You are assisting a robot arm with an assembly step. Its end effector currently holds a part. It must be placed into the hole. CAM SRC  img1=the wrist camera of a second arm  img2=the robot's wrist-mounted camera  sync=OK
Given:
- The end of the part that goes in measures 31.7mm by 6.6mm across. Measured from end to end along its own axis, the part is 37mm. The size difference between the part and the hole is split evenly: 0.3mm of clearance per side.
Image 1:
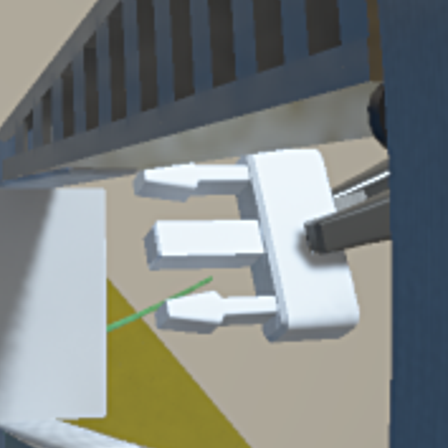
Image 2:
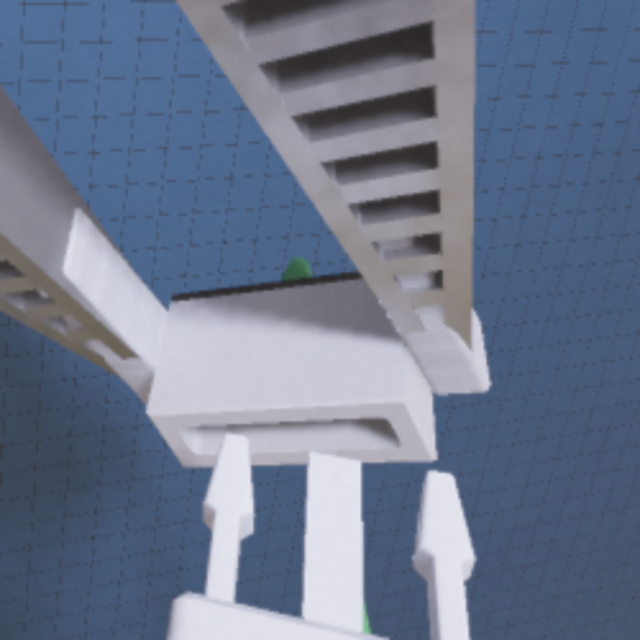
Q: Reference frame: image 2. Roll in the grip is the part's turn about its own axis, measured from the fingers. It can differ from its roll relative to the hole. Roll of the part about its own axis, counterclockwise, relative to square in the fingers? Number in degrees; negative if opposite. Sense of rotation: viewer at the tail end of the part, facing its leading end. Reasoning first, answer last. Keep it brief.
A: Across its leading end, its midline runs from (224, 446) to (450, 489)
Square in the fingers, that would run from (235, 474) to (444, 459)
So it's rolled about 27° clockwise
=> -27
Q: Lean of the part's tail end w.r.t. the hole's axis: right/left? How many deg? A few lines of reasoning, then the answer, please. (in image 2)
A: Leading end at (333, 467)
10 mm back along its center line: (332, 545)
If it were straight, that would be at (331, 545)
The difference has a component of 1.1 px right
At about 8.7 px/mm, that's 1.1 / 8.7 = 0.1 mm
Its tail end leans asin(0.1 / 10) = 1° that way, so its leading end points left
=> right, 1°
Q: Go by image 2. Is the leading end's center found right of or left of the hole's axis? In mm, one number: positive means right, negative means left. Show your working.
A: Leading end at (333, 467), hole at (284, 437)
Gap along the axis ≈ 8.5 mm
Pushed straight in, it lands at (335, 409)
Its miss has a component of 49.9 px right
Scale that way ≈ 7.34 px/mm
Offset = 49.9 / 7.34 = 6.8 mm
=> 6.8
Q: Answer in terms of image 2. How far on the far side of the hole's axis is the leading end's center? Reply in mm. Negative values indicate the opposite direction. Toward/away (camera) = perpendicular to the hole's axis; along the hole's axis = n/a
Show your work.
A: Image 2: leading end at (333, 467), hole at (284, 437)
Image 1: leading end at (150, 246), hole at (95, 301)
Let g be the gap along the axis, d the offset away from image 2's camera, and s the offset to the right in image 2
s ≈ 6.8 mm
In image 2 it looks 2.4 mm out along the axis: 0.85 g + 0.53 d - 0.01 s = 2.4
In image 1 it looks 9.9 mm out along the axis: 0.96 g - 0.27 d - 0.1 s = 9.9
Solving: g = 8.5 mm, d = -9.0 mm
=> -9.0
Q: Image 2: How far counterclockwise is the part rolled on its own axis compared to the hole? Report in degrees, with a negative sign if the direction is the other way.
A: -23
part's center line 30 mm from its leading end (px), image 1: (300, 242)
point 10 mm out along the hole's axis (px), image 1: (148, 300)
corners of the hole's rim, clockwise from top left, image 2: (175, 427), (387, 416), (403, 448), (193, 454)
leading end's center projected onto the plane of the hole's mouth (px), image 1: (104, 246)
